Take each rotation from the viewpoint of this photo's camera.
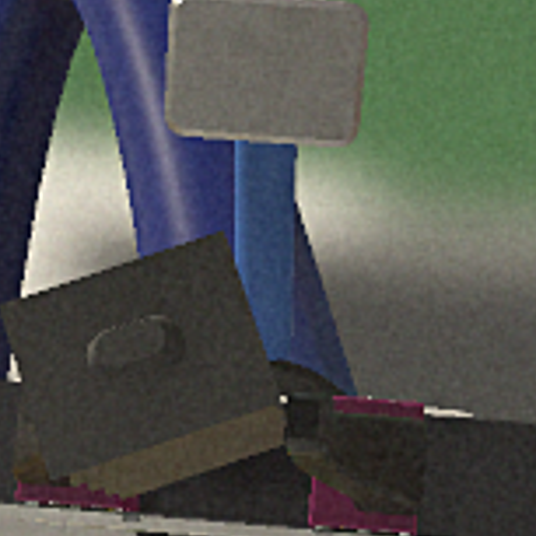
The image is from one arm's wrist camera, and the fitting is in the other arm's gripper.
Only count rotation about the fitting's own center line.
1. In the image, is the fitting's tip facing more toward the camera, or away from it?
toward

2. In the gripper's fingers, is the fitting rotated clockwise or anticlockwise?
anticlockwise
